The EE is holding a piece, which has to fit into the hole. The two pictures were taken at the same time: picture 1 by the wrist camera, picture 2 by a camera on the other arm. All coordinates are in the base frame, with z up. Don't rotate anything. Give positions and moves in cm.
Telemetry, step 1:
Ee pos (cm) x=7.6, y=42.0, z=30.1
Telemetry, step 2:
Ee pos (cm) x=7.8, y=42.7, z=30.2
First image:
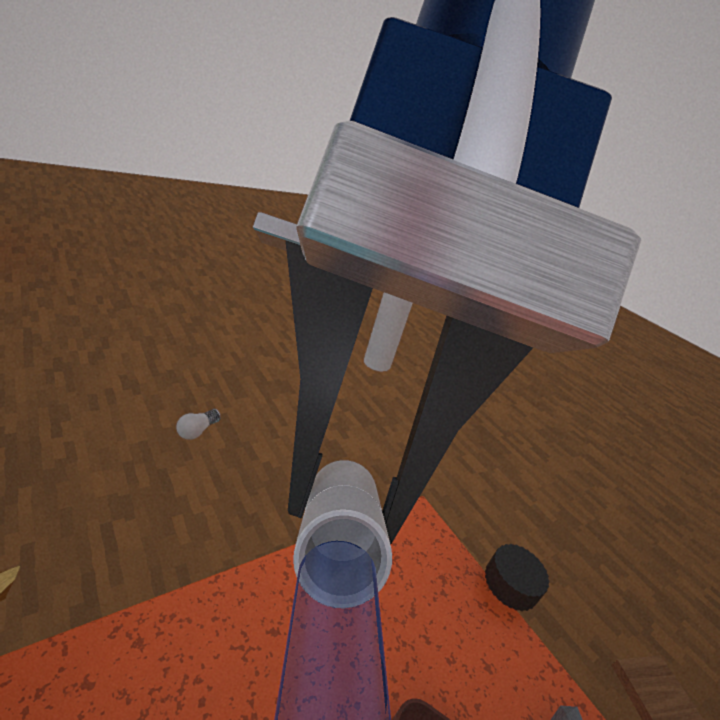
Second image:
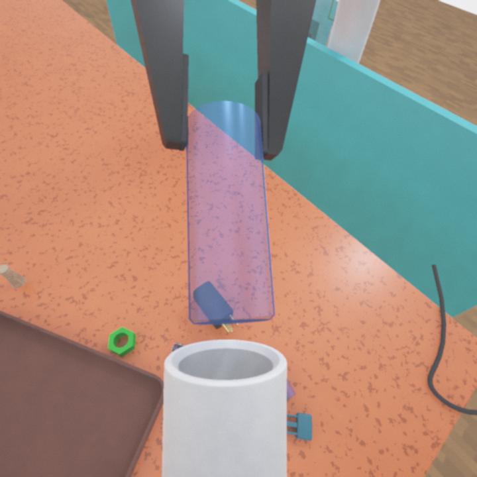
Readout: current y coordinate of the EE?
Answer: 42.7 cm

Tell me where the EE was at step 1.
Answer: x=7.6, y=42.0, z=30.1

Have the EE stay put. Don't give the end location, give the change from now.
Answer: x=0.0, y=0.0, z=0.0
